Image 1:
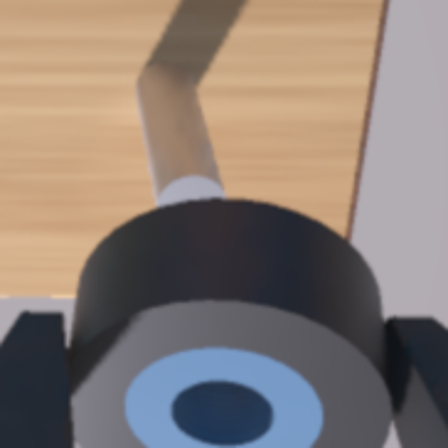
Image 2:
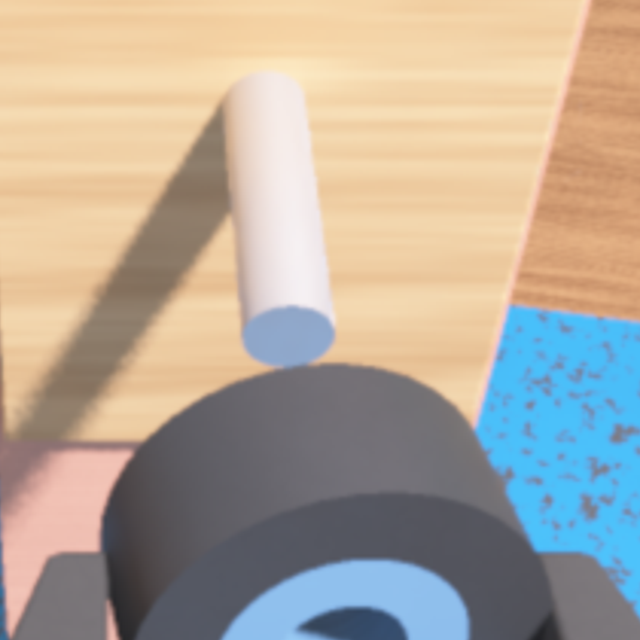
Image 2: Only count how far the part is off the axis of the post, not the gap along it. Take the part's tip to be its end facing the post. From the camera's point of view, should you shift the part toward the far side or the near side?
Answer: The far side

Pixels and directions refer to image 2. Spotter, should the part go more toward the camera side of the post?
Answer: No

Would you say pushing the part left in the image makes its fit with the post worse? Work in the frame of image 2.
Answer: Yes

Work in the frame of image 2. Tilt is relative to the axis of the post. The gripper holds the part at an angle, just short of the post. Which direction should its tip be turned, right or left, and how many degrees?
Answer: Right, 10 degrees

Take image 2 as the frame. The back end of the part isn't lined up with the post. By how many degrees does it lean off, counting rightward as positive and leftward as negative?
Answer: +10°

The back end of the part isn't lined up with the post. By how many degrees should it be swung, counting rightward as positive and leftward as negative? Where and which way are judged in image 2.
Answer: -10°

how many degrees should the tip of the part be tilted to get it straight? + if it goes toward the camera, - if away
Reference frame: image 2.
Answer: +10°

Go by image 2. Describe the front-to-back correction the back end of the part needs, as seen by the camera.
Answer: Leaning away from the camera
